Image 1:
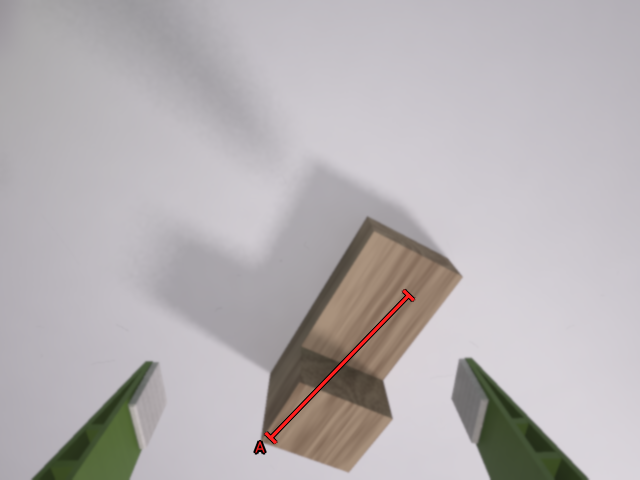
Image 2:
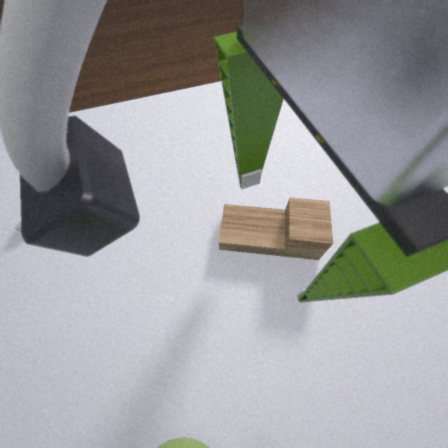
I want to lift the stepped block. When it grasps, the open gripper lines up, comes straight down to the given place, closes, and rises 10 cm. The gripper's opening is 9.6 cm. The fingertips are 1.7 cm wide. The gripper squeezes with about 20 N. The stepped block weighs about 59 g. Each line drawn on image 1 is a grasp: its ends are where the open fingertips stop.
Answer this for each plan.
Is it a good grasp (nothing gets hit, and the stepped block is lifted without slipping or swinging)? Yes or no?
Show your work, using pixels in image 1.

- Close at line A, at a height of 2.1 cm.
Open fingertips: (270, 437) and (408, 295)
Way in: clear.
The fingers overlap it by 1.8 cm from their tips.
Width at the pads: 3.6 cm
Once gripped, the pads press on it about 5° from head-on.
Weight: about 59 g
Center of mass: (346, 354), 2.2 cm horizontally from the middle of where it's gripped
The pads can hold that.
Answer: Yes
